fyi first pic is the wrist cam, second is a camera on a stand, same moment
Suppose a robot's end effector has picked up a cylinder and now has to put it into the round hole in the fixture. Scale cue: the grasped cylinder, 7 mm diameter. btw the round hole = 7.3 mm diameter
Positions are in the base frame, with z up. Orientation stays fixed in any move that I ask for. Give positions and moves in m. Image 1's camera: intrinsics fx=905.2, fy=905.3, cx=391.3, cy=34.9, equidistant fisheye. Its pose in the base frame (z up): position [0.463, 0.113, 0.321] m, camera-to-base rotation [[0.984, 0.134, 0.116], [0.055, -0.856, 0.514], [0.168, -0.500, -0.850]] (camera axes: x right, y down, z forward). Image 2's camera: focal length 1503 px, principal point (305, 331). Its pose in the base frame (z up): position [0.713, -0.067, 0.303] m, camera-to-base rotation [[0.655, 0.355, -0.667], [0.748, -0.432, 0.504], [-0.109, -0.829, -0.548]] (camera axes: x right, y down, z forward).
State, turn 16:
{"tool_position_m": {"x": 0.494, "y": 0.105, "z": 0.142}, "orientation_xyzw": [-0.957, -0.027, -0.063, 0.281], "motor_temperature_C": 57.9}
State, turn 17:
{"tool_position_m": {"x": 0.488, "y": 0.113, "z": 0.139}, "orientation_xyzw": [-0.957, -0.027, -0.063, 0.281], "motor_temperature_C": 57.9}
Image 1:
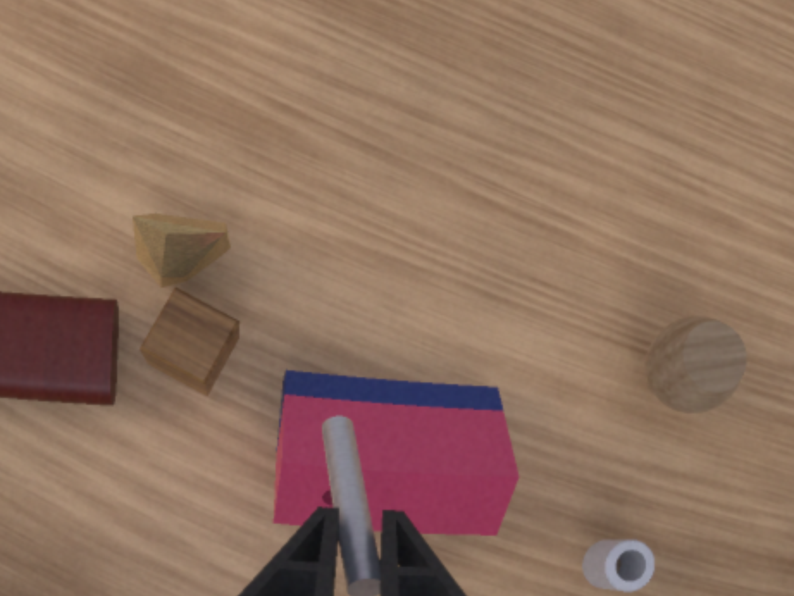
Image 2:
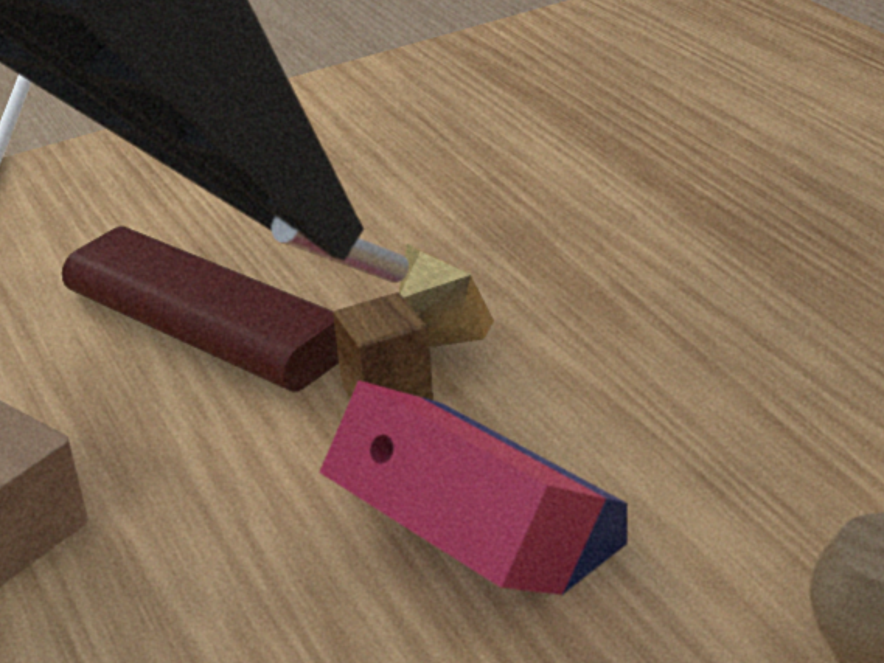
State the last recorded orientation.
[-0.957, -0.027, -0.063, 0.281]
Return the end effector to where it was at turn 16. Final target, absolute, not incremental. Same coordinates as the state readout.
{"x": 0.494, "y": 0.105, "z": 0.142}
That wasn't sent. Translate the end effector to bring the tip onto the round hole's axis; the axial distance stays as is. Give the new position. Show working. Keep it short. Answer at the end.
Now at {"x": 0.488, "y": 0.113, "z": 0.139}
Move by {"x": 0.005, "y": -0.027, "z": -0.033}
x: 0.488 + 0.005 = 0.493
y: 0.113 - 0.027 = 0.086
z: 0.139 - 0.033 = 0.106
So: {"x": 0.493, "y": 0.086, "z": 0.106}
